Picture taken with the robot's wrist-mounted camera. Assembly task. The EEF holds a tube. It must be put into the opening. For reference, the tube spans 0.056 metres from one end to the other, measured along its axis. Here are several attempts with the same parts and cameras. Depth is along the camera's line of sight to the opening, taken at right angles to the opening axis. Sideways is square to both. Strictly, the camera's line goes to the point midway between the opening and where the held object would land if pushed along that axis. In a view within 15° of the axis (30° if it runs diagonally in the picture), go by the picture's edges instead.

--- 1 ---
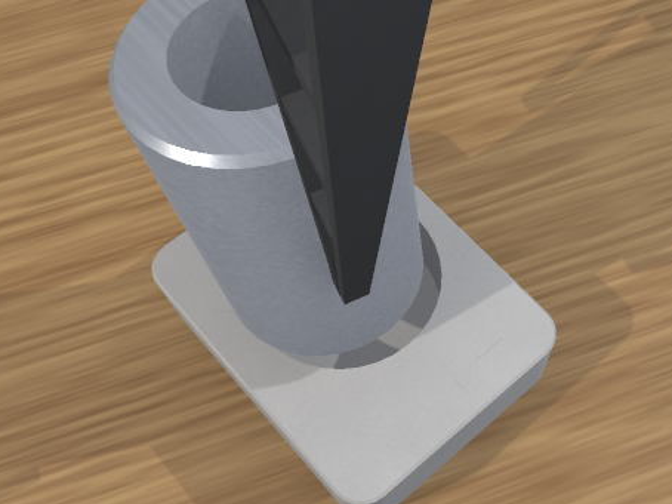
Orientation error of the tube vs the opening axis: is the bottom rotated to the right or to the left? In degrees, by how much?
Right, 2 degrees
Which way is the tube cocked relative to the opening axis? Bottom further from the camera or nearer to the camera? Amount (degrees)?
Nearer, 5 degrees
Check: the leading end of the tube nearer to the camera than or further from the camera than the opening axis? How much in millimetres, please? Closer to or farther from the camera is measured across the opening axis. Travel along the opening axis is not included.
Nearer, 1 mm
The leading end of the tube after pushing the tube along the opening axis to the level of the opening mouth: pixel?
(329, 283)
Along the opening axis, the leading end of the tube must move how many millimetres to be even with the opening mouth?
7 mm

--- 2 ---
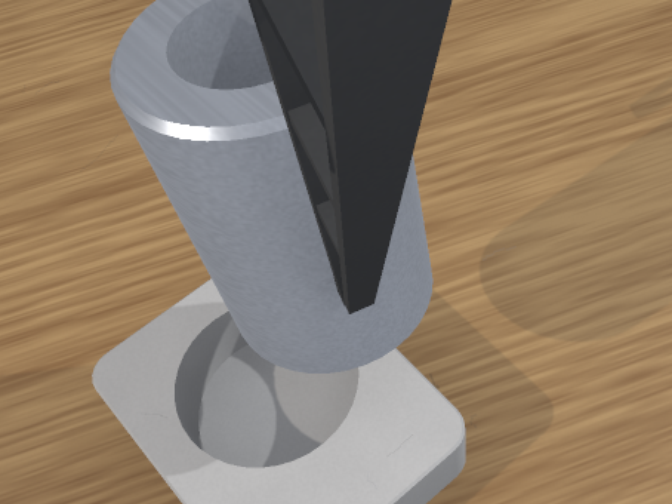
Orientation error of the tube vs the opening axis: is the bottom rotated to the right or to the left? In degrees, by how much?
0 degrees
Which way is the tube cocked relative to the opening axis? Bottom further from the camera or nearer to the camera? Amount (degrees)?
Nearer, 7 degrees
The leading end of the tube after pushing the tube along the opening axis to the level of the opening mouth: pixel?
(351, 348)
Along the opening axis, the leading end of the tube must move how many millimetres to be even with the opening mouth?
26 mm

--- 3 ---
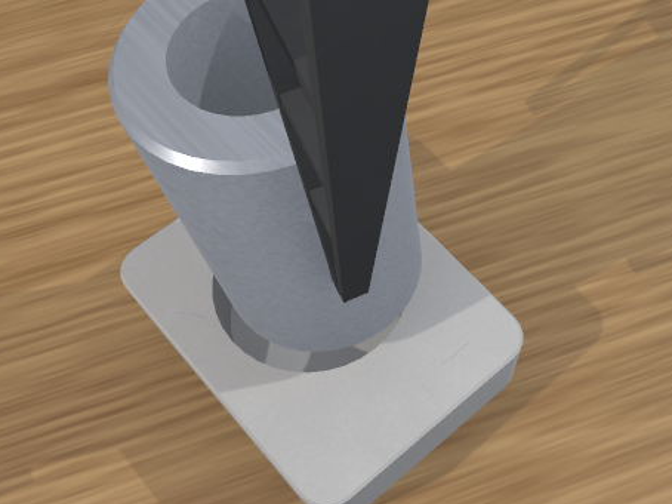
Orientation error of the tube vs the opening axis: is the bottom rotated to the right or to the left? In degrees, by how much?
Right, 3 degrees
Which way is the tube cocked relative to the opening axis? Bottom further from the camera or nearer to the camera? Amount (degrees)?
Nearer, 3 degrees
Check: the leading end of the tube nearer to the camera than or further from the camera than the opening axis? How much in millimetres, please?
Nearer, 1 mm
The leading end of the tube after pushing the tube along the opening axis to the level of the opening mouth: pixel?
(328, 280)
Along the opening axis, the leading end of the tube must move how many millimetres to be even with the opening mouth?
8 mm
